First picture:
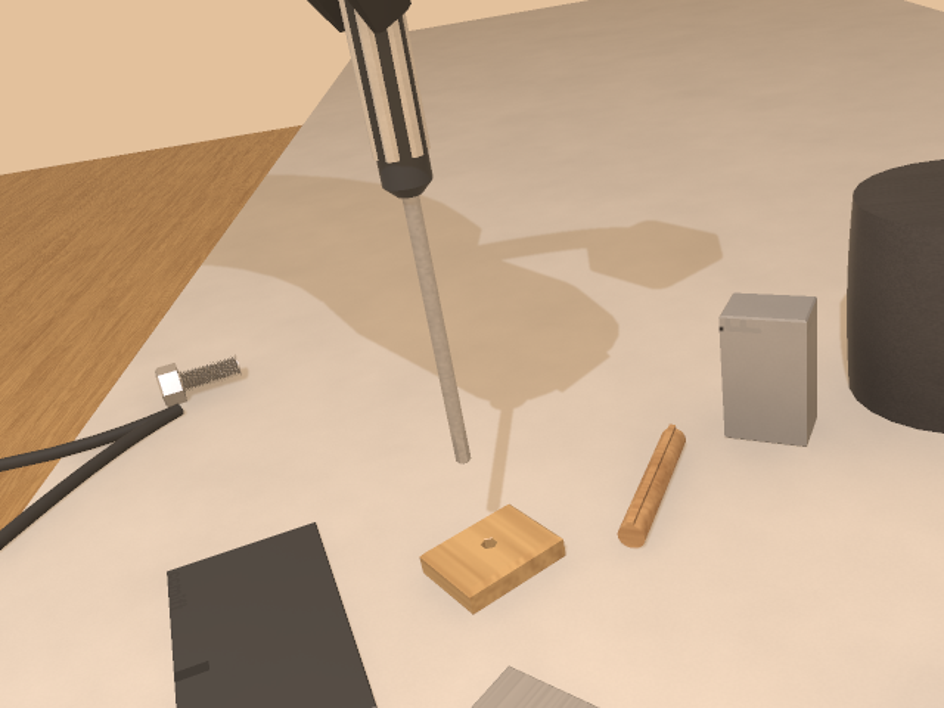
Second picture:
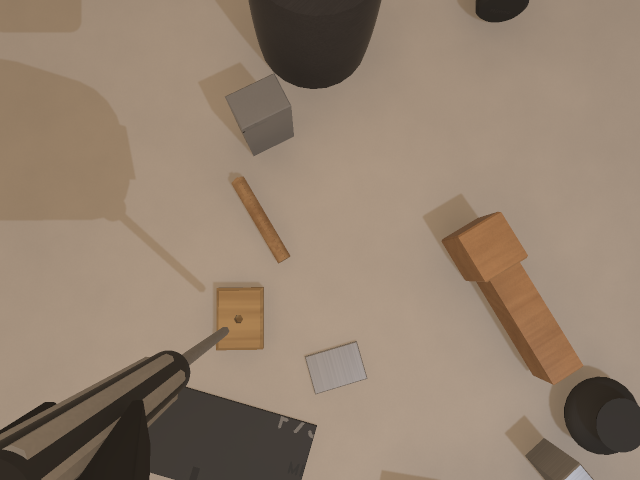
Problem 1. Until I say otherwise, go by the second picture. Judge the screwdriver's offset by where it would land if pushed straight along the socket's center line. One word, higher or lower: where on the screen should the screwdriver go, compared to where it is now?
higher
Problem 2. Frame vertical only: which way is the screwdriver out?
Toward the bottom
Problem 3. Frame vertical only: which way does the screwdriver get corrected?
Toward the top
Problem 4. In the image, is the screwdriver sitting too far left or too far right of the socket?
Left
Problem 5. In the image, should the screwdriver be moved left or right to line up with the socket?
Right
